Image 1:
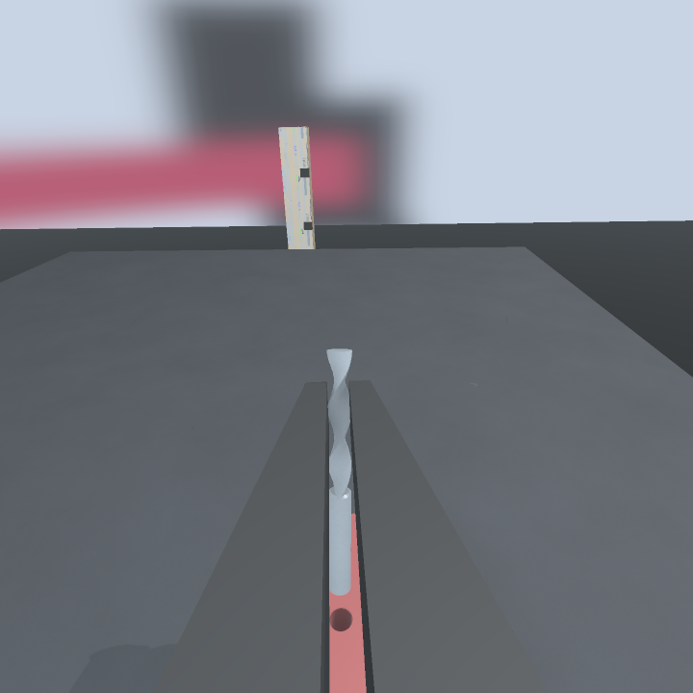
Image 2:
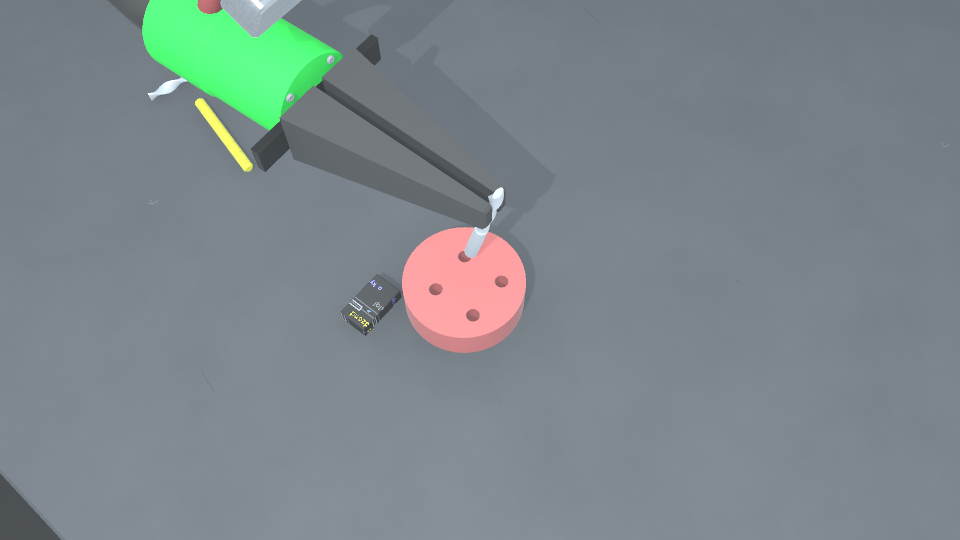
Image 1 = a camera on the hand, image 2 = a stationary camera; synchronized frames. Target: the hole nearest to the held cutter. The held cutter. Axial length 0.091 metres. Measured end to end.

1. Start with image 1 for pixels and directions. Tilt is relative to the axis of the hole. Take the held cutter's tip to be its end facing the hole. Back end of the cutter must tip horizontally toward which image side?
Left

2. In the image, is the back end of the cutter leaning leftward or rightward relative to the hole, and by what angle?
Rightward, 2°

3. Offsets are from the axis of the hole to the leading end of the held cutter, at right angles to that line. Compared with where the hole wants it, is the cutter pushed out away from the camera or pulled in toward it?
Pushed out

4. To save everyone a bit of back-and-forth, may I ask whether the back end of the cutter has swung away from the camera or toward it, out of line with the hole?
Away
